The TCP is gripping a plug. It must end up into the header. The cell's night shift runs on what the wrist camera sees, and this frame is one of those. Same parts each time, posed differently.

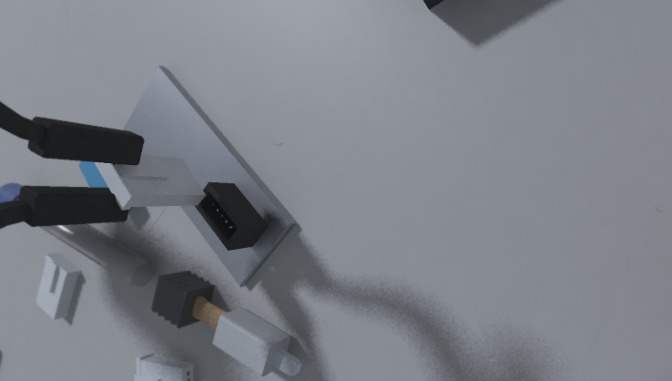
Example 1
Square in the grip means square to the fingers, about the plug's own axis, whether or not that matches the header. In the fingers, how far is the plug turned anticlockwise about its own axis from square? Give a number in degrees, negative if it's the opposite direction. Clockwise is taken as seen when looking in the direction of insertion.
-30
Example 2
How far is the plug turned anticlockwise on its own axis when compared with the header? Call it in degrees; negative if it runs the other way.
-6
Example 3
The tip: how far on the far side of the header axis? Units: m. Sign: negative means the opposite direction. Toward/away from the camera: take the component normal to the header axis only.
0.0115
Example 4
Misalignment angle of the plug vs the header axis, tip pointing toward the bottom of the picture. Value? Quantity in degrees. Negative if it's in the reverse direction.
0
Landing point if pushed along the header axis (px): (191, 181)

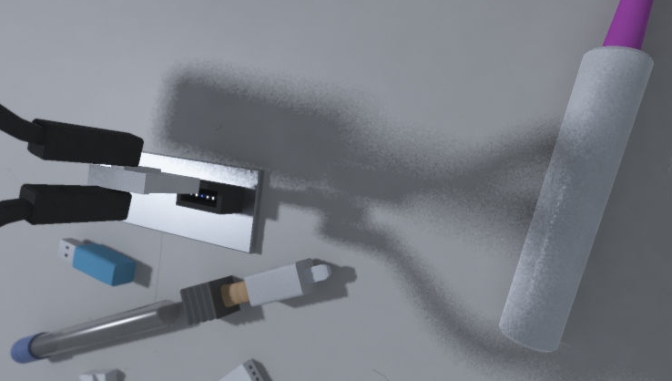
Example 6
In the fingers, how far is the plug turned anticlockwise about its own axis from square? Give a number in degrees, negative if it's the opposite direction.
10
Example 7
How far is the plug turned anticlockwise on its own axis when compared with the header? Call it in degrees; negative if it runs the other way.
0
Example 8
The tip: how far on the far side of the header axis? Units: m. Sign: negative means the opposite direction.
-0.0008
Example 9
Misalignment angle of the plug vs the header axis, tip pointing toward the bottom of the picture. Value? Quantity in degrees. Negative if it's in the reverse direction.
0
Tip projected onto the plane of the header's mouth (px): (200, 183)

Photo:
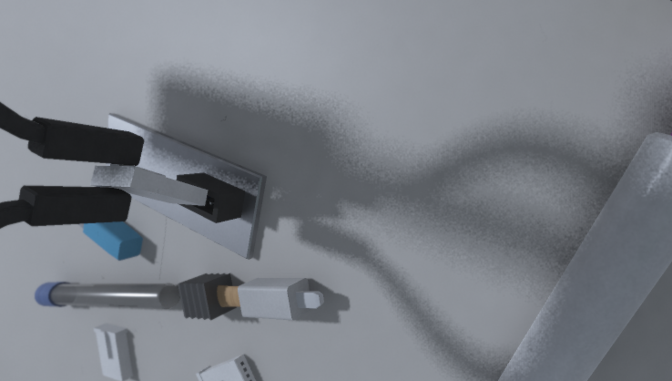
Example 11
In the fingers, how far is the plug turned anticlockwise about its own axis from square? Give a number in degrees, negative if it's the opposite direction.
17
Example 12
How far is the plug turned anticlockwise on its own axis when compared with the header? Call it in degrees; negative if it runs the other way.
17
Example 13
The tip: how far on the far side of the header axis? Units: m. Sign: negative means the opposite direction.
-0.0016
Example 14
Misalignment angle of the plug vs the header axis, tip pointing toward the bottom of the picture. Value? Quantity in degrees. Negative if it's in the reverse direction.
20
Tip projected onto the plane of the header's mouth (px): (198, 195)

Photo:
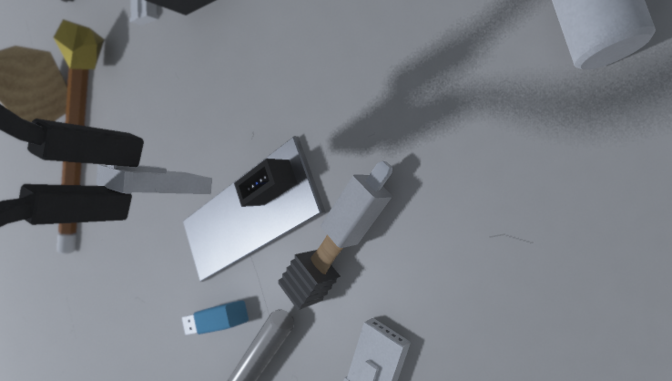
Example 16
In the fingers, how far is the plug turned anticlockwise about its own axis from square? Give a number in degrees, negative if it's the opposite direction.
10
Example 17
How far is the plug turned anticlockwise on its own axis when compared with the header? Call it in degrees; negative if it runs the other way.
-33
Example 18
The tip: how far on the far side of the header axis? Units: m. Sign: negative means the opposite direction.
-0.0001
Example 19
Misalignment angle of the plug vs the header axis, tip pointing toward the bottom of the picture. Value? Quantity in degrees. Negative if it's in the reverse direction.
3
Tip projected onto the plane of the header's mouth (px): (253, 182)

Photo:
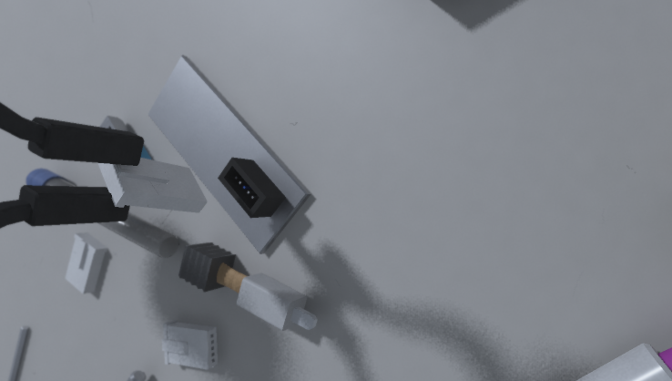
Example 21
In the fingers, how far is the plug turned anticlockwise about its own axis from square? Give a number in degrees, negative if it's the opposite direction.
-26
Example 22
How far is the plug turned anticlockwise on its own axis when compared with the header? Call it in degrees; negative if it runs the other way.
-2
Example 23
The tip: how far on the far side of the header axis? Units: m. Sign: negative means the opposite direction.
0.0056
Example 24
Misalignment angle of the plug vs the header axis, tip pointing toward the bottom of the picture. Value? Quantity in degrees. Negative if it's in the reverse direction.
7
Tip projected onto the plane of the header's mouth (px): (228, 190)
